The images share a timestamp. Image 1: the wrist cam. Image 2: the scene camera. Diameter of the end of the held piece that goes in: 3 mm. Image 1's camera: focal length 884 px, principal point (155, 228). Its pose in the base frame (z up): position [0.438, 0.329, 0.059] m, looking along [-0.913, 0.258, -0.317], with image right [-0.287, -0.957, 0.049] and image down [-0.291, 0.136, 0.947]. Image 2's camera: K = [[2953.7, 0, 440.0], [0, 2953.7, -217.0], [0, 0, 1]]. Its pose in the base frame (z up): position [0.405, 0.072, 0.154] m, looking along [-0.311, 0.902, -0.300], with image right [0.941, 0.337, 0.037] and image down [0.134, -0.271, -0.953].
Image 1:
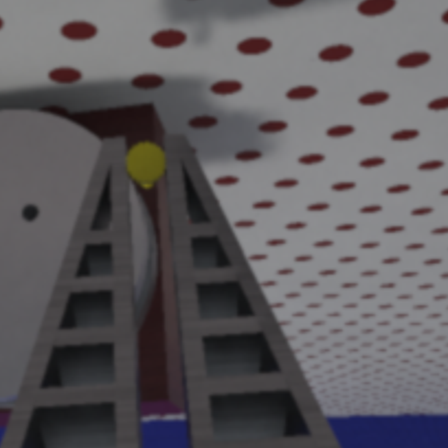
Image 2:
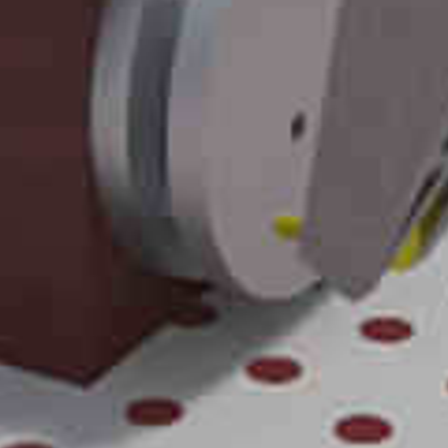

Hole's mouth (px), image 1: (30, 212)
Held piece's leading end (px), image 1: (147, 180)
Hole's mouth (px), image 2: (297, 127)
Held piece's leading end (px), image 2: (280, 226)
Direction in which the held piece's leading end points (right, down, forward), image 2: [-0.80, 0.00, 0.60]
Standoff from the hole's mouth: 13.0 mm
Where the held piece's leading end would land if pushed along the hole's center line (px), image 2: (188, 203)
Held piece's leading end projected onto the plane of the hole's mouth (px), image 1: (159, 202)

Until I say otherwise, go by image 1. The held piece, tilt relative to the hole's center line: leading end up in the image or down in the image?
Up

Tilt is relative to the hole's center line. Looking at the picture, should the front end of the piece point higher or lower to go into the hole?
lower

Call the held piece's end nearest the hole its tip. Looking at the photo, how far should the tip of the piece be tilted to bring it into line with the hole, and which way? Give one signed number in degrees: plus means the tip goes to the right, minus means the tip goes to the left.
10°

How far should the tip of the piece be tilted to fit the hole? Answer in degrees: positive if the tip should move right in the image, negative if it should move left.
+10°

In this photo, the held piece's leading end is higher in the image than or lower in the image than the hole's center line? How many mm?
Higher, 0.6 mm

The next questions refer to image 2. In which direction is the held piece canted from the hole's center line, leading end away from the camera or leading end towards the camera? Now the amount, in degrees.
Hard to tell from this view: somewhere between 6° away and 45° away. I'd look again from closer, or from another side.

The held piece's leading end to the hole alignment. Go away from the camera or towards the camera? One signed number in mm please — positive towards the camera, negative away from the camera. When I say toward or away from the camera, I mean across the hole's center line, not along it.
-25.4

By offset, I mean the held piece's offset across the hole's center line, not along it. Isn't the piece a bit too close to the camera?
Yes
